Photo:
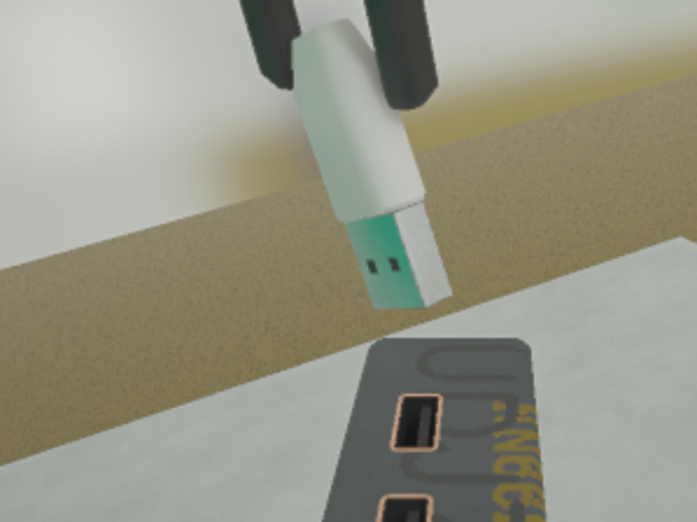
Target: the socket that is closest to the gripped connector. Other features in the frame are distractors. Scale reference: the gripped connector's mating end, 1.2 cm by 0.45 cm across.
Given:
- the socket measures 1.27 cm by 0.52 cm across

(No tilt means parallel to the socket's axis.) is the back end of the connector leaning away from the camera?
yes
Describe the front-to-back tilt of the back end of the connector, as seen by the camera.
Leaning away from the camera
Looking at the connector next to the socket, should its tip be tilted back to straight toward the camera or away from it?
Its tip should be tilted back away from the camera.
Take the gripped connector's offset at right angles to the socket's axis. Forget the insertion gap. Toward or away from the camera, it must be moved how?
Away from the camera
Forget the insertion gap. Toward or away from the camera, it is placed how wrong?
Too much toward the camera
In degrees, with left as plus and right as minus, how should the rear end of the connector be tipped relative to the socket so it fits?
-16°
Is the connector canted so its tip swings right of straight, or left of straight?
Right
